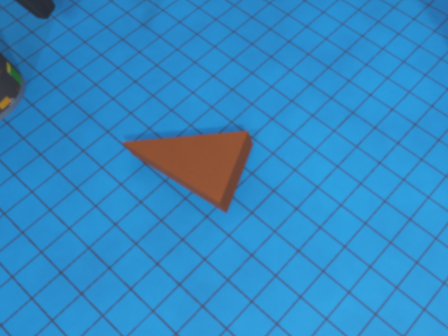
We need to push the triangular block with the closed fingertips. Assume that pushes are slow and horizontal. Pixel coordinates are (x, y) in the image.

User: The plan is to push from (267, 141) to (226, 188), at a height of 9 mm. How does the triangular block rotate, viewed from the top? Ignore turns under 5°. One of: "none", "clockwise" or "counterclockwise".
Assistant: clockwise
